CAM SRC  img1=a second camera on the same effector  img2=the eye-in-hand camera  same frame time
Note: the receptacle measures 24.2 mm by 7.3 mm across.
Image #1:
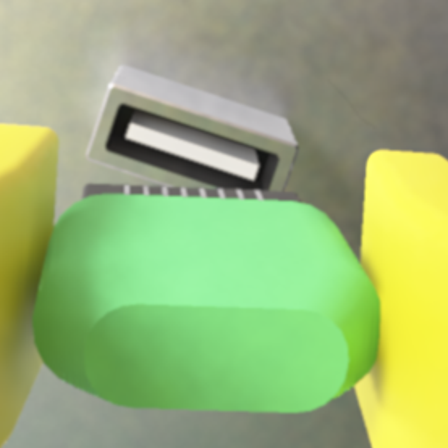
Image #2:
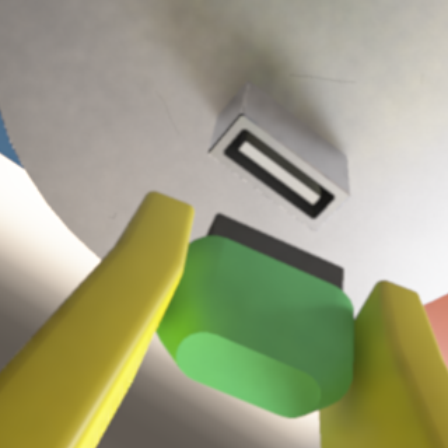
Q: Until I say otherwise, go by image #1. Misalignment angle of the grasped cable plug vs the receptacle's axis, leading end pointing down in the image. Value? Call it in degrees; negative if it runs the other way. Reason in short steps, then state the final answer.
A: Leading end at (189, 218)
30 mm back along its center line: (213, 336)
If it were straight, that would be at (186, 328)
The difference has a component of 8.7 px down in the image
At about 12.08 px/mm, that's 8.7 / 12.08 = 0.7 mm
Its rear end leans asin(0.7 / 30) = 1° that way, so its leading end points up in the image
So: -1
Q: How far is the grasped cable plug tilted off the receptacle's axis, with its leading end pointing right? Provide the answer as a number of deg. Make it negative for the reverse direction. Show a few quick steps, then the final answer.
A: Leading end at (189, 218)
30 mm back along its center line: (213, 336)
If it were straight, that would be at (186, 328)
The difference has a component of 26.9 px right
At about 12.34 px/mm, that's 26.9 / 12.34 = 2.2 mm
Its rear end leans asin(2.2 / 30) = 4° that way, so its leading end points left
So: -4
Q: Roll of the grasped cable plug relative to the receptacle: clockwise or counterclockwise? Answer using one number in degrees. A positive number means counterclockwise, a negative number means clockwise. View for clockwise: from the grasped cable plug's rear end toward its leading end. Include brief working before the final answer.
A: Across its leading end, its midline runs from (81, 213) to (296, 222)
Matched to the receptacle, that would run from (86, 186) to (291, 249)
So it's rolled about 15° counterclockwise
So: +15
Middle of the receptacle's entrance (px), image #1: (192, 152)
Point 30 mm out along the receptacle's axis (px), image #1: (189, 215)
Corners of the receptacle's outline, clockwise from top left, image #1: (119, 101), (281, 155), (264, 203), (102, 150)
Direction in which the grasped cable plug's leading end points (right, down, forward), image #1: [-0.07, -0.07, 1.00]
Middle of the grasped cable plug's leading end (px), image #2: (273, 256)
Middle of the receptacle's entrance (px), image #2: (279, 175)
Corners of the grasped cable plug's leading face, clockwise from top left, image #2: (217, 210), (346, 267), (328, 299), (201, 244)
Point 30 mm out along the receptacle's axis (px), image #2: (274, 252)
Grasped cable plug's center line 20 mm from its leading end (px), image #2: (260, 320)
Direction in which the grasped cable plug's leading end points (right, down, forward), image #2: [0.08, -0.43, 0.90]
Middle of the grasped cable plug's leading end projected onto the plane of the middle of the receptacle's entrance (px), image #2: (279, 175)
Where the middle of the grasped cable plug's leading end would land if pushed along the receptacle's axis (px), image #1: (192, 152)
